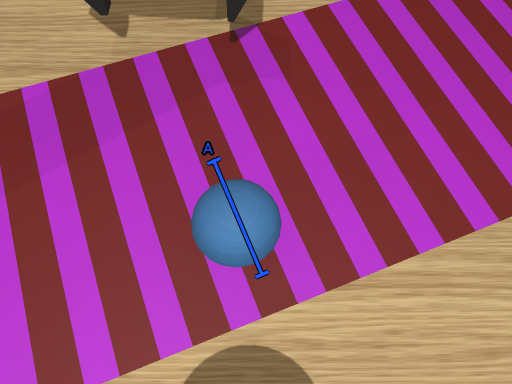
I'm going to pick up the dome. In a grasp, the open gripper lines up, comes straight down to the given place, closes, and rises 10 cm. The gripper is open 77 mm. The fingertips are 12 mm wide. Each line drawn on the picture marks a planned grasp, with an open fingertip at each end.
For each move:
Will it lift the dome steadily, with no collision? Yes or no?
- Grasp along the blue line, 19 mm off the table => No
